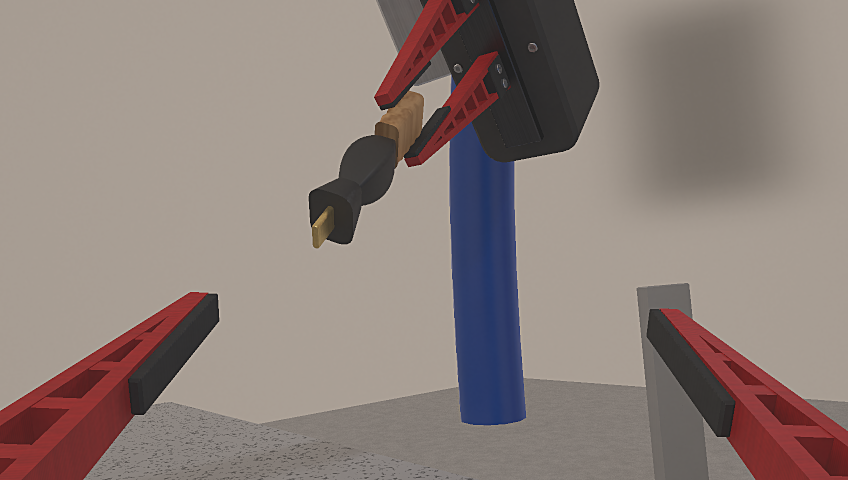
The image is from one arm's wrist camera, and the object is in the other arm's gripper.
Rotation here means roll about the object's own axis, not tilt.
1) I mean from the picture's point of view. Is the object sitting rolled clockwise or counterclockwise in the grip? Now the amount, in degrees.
Clockwise, 30°
